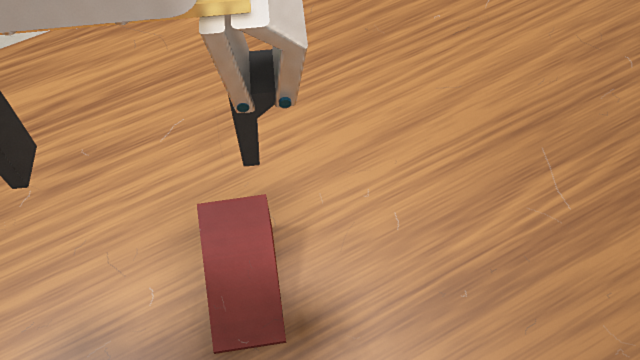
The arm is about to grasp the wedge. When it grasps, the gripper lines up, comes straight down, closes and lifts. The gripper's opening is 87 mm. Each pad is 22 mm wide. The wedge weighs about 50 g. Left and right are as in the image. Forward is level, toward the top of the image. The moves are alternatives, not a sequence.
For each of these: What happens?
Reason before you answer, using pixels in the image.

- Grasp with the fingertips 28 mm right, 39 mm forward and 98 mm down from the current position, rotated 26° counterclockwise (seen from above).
Open fingertips: (174, 238) and (307, 170)
Their height above the table: 22 mm
Way in: clear.
The fingers overlap it by 13 mm from their tips.
They meet a corner or a slope.
That's too steep for friction to hold.
Answer: It slips out as the fingers close.

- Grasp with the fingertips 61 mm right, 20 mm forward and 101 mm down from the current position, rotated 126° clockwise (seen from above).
Open fingertips: (256, 295) and (337, 178)
Their height above the table: 20 mm
Way in: clear.
The fingers overlap it by 7 mm from their tips.
They meet a corner or a slope.
That's too steep for friction to hold.
Answer: It slips out of the fingers as they lift.
